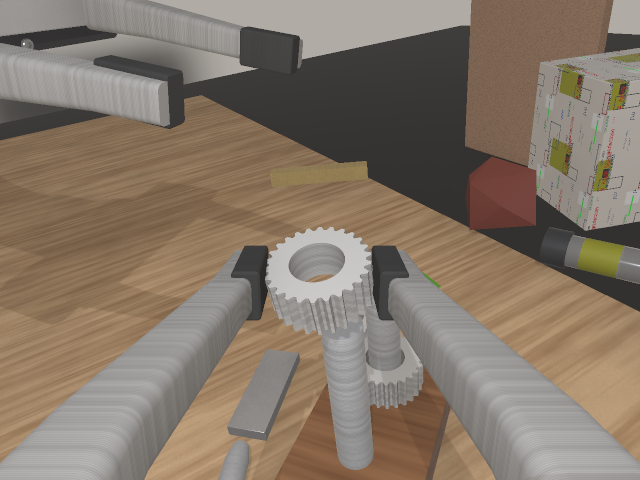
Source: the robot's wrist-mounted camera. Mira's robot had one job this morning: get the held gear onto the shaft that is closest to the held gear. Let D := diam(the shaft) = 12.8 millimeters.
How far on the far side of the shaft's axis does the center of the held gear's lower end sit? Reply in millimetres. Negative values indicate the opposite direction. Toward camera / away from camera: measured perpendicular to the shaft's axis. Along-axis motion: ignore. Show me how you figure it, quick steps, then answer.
Leading end at (323,293), shaft at (341,324)
Gap along the axis ≈ 9.0 mm
Pushed straight on, it lands at (326,317)
Its miss has a component of 9.3 px away from the camera
Scale that way ≈ 2.16 px/mm
Offset = 9.3 / 2.16 = 4.3 mm
Answer: 4.3
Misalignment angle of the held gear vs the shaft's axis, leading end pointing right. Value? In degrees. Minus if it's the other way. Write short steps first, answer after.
Leading end at (323,293)
10 mm back along its center line: (318,269)
If it were straight, that would be at (319,265)
The difference has a component of 1.9 px left
At about 3.55 px/mm, that's 1.9 / 3.55 = 0.5 mm
Its back end leans asin(0.5 / 10) = 3° that way, so its leading end points right
Answer: 3
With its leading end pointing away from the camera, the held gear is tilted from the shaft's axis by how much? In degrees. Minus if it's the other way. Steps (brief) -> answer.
If it were straight, the held gear would be seen about 54° from end-on
It's seen about 44° from end-on
Its back end leans 54 - 44 = 10° towards the camera, so its leading end points away from the camera
Answer: 10
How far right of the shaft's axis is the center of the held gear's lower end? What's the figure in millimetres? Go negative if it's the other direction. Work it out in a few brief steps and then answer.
Leading end at (323,293), shaft at (341,324)
Gap along the axis ≈ 9.0 mm
Pushed straight on, it lands at (326,317)
Its miss has a component of 13.8 px left
Scale that way ≈ 3.34 px/mm
Offset = 13.8 / 3.34 = 4.1 mm
Answer: -4.1
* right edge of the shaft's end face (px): (362,322)
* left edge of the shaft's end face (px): (319,327)
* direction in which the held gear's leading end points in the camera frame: [0.15, 0.75, 0.64]
